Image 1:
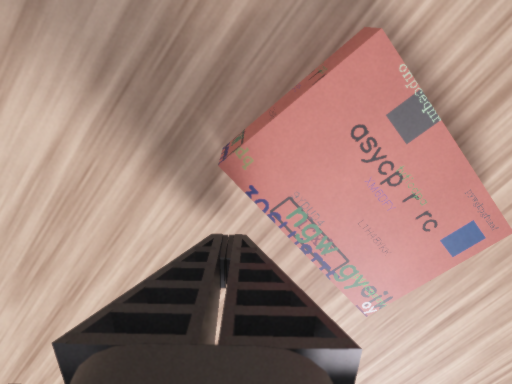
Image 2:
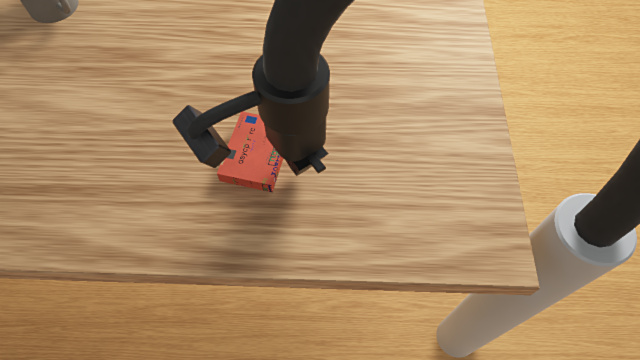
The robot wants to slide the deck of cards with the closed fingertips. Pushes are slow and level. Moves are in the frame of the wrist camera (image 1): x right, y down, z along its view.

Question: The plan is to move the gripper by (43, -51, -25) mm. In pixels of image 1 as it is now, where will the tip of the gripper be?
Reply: (346, 114)

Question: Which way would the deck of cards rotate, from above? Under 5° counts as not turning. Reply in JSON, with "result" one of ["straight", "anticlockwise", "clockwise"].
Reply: {"result": "clockwise"}
